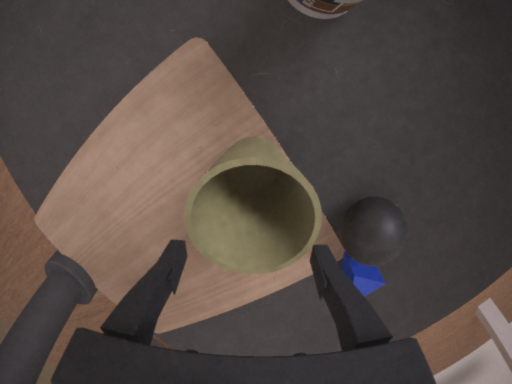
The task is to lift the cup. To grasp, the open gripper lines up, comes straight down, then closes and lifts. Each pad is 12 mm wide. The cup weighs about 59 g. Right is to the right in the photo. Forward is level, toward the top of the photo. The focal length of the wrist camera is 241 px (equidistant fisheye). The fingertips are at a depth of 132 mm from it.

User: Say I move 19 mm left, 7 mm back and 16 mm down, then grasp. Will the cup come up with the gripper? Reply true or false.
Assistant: false

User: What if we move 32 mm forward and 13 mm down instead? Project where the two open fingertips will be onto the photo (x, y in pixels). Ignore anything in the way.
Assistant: (184, 188) and (312, 192)

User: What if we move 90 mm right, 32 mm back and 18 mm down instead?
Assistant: (327, 266) and (406, 261)

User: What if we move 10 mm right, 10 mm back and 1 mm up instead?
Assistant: (205, 263) and (325, 265)

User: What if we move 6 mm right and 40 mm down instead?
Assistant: (207, 213) and (308, 216)

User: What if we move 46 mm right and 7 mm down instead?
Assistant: (266, 242) and (376, 241)

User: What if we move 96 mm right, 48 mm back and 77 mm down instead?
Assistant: (315, 236) and (379, 235)

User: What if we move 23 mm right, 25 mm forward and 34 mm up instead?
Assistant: (212, 254) and (382, 253)

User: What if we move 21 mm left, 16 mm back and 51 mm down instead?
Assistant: (179, 222) and (269, 226)
